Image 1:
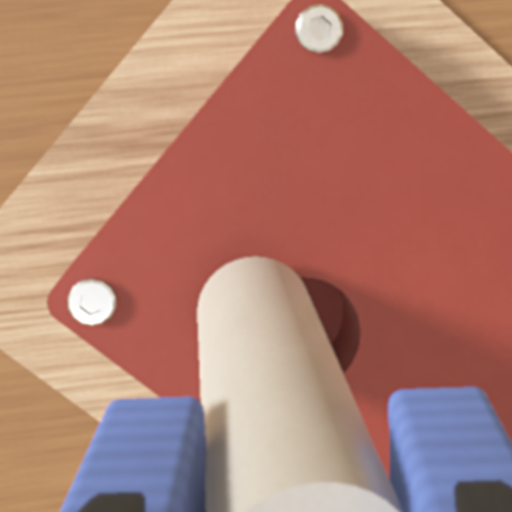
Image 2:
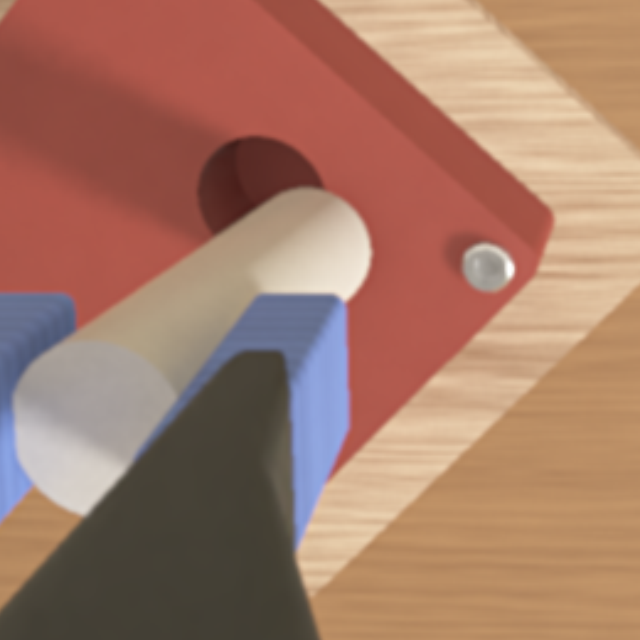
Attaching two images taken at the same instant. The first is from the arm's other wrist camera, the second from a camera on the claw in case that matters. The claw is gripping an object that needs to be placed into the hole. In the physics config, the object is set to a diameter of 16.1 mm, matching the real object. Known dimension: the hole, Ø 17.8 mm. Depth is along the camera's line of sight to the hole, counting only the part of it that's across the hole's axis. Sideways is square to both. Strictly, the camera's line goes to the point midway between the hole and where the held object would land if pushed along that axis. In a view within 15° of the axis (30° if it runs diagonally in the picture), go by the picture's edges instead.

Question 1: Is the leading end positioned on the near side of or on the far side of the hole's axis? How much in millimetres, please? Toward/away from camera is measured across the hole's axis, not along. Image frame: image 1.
7 mm to the near side

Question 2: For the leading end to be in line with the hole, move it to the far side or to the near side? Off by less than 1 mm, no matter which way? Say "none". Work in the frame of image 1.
Far side

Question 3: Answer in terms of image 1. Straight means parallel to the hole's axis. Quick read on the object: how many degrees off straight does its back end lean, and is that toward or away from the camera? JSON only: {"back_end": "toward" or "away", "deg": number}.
{"back_end": "away", "deg": 6}

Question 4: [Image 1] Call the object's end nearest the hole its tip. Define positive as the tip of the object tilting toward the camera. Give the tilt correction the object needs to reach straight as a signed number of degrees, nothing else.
-6
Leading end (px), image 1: [254, 310]
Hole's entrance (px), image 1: [302, 335]
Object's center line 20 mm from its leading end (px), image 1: [268, 371]
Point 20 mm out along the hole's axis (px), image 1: [325, 381]
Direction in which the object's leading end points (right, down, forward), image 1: [-0.12, -0.23, 0.97]
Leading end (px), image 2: [309, 248]
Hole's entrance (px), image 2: [261, 200]
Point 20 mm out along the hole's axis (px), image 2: [199, 260]
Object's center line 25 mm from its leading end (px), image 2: [234, 313]
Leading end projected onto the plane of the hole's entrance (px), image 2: [317, 239]
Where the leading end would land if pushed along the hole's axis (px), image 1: [252, 304]

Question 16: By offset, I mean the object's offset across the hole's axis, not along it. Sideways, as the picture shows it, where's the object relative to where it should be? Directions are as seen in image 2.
Too far right

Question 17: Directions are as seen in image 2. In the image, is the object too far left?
No
